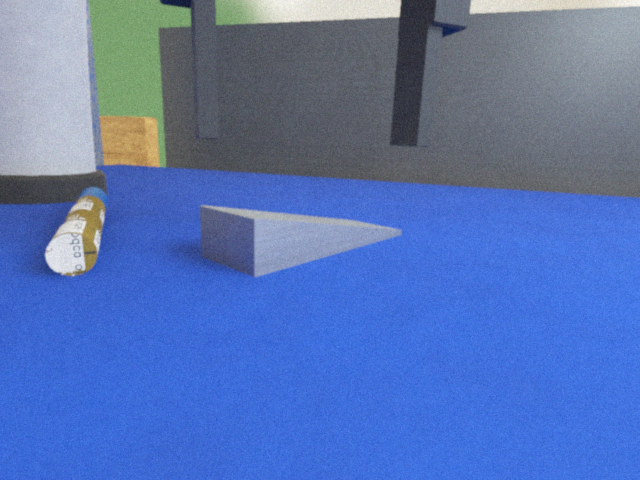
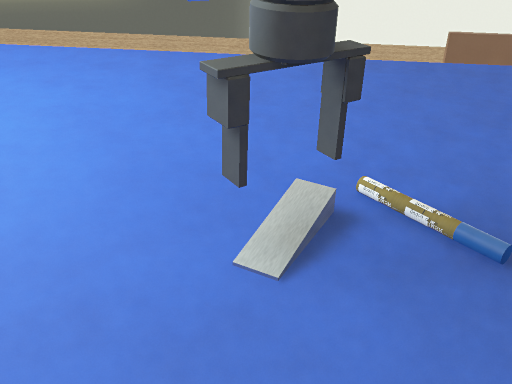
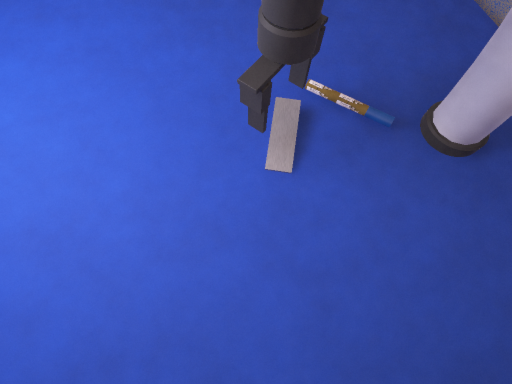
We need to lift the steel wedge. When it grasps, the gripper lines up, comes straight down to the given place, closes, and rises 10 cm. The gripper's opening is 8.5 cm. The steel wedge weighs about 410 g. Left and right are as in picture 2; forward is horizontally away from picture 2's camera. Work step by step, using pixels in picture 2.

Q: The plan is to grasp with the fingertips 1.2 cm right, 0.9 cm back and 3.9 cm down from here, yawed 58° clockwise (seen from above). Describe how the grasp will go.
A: Open fingertips: [248, 203] and [347, 228]
Their height above the table: 1.2 cm
Way in: clear.
The fingers overlap it by 0.6 cm from their tips.
Width at the pads: 3.8 cm
Once gripped, the pads press on it head-on.
Weight: about 410 g
Center of mass: [295, 219], 0.1 cm horizontally from the middle of where it's gripped
The pads can hold that.
Answer: It's held firmly, and lifts cleanly.
